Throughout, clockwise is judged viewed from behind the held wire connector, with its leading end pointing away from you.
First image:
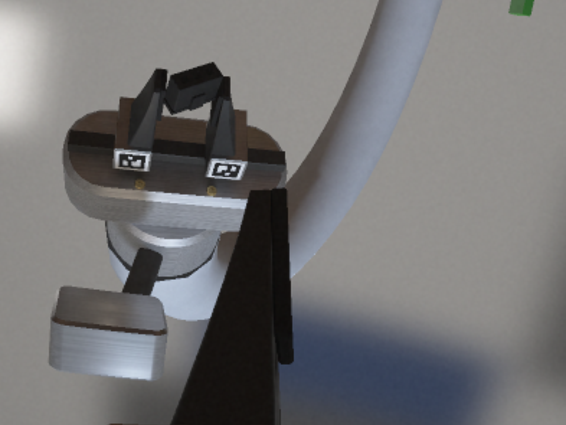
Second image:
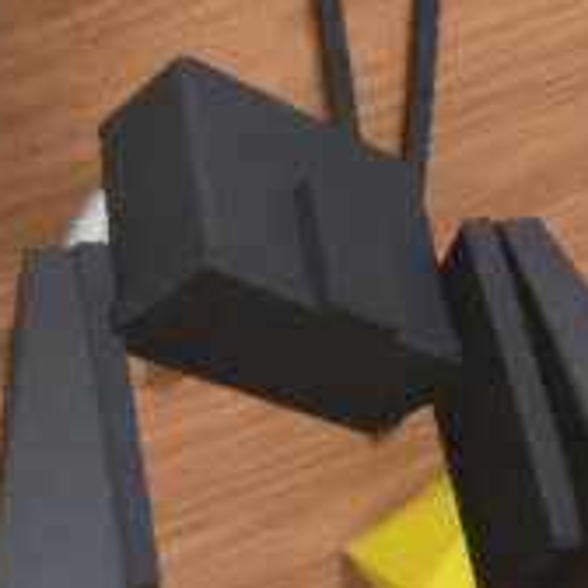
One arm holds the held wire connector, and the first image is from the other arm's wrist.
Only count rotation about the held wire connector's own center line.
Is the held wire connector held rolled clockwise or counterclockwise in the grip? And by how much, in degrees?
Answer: 31.9° clockwise
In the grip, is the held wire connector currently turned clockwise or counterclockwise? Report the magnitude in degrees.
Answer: 31.9° clockwise
